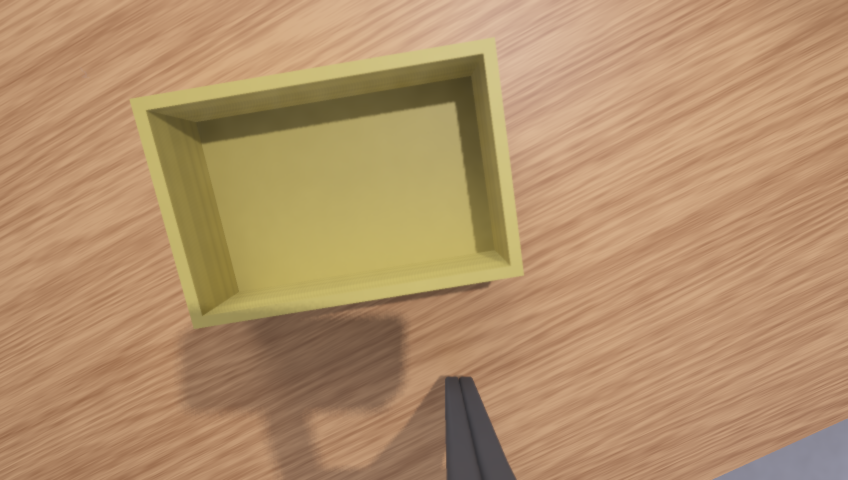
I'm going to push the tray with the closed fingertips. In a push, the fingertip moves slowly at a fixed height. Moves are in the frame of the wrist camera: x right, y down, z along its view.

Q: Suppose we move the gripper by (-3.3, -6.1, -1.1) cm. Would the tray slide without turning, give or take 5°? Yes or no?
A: Yes

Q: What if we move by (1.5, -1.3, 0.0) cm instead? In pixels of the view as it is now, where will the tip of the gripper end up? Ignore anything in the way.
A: (494, 354)

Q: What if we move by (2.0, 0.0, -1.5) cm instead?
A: (514, 400)
